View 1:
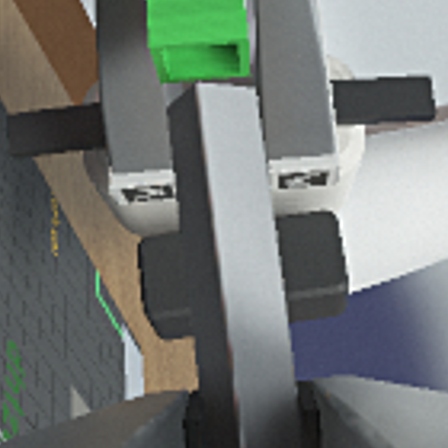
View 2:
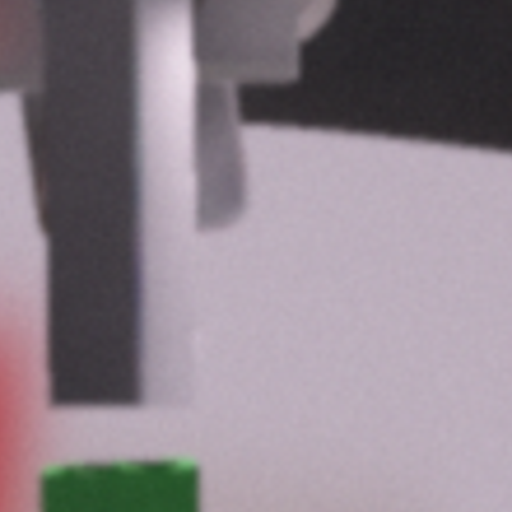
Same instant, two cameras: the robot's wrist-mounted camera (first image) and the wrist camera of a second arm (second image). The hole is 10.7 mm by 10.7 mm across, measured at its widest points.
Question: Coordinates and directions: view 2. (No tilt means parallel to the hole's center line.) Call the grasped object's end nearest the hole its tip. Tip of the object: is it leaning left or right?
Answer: Left.

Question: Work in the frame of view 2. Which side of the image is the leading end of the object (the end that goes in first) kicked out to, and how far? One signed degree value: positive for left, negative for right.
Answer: 2°

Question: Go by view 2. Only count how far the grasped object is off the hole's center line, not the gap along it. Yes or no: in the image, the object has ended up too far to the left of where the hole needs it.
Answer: No

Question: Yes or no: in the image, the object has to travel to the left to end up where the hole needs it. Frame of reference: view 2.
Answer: Yes

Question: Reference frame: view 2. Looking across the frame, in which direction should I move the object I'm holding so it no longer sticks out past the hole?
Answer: To the left.
